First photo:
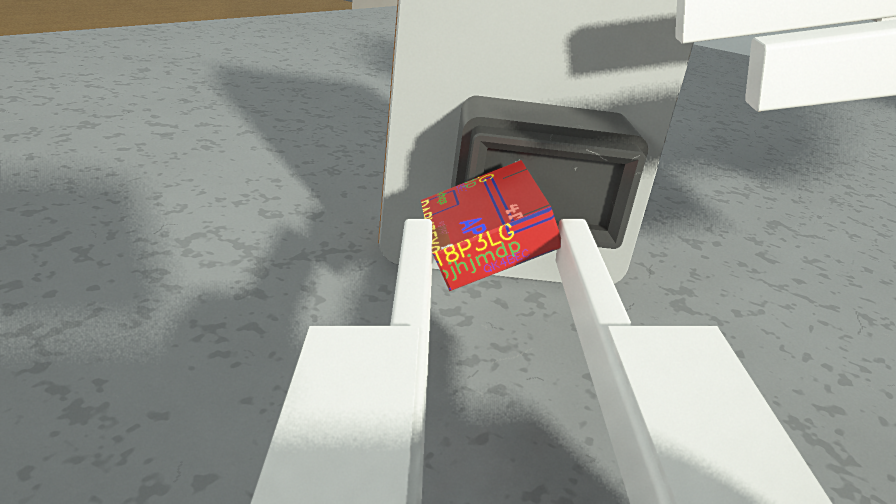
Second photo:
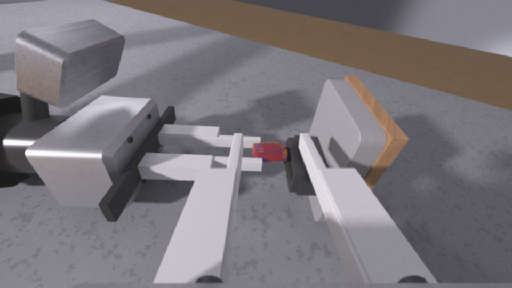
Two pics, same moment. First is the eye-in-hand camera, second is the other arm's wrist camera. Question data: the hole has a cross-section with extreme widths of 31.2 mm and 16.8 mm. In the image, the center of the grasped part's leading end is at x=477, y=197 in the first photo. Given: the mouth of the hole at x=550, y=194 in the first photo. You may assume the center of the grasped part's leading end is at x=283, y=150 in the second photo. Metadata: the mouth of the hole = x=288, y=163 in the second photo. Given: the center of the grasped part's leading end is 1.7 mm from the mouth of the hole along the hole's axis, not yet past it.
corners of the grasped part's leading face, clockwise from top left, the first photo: x=423, y=200, x=519, y=162, x=530, y=193, x=436, y=230
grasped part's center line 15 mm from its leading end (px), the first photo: x=489, y=226
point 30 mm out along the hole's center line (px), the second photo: x=250, y=162
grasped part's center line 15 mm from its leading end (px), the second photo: x=266, y=151
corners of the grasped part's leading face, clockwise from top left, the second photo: x=280, y=142, x=287, y=150, x=287, y=159, x=279, y=151
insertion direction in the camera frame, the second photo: [1.00, 0.04, 0.06]
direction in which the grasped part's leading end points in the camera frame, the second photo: [0.99, -0.04, 0.16]
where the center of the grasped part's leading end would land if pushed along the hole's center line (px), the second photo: x=285, y=151
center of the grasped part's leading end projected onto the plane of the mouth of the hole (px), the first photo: x=476, y=194

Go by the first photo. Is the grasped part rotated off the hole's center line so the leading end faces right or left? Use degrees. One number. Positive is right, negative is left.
-7

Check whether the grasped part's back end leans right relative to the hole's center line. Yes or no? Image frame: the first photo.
yes

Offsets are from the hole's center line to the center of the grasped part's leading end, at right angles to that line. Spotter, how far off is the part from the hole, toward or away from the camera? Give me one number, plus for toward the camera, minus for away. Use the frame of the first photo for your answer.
+4 mm

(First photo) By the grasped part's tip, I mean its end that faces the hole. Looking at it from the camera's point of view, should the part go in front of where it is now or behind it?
behind

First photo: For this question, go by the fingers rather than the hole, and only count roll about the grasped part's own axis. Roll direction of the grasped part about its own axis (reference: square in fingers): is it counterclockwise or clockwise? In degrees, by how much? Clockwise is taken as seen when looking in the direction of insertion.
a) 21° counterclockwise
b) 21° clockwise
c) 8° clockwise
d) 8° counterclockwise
a

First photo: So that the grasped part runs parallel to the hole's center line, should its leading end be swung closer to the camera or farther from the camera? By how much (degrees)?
2° farther

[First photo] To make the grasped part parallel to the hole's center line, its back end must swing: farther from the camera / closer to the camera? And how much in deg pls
2° closer

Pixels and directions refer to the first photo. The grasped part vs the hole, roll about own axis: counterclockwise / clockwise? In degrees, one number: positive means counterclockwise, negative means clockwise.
28
